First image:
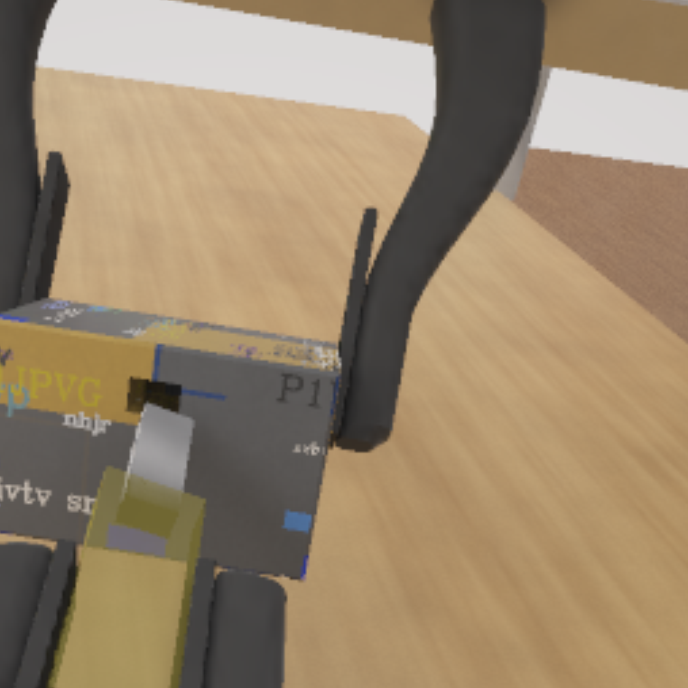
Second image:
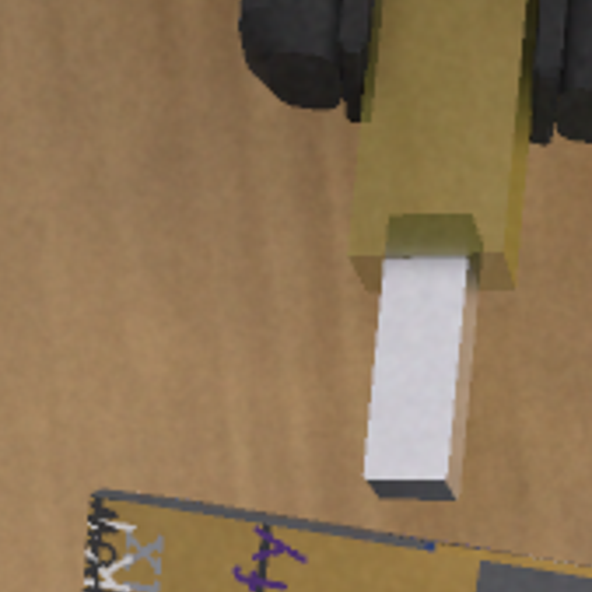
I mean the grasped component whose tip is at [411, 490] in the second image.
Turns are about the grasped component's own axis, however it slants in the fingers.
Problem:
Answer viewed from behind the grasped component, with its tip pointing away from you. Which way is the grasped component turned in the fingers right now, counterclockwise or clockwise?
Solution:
clockwise
